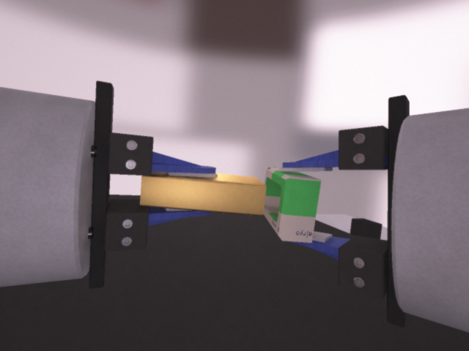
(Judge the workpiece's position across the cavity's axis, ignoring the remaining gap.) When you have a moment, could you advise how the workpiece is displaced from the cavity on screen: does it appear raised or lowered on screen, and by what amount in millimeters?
Raised, 1.0 mm

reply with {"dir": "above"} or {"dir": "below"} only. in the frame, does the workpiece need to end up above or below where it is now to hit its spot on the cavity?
{"dir": "below"}

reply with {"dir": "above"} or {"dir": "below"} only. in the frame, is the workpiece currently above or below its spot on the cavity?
{"dir": "above"}
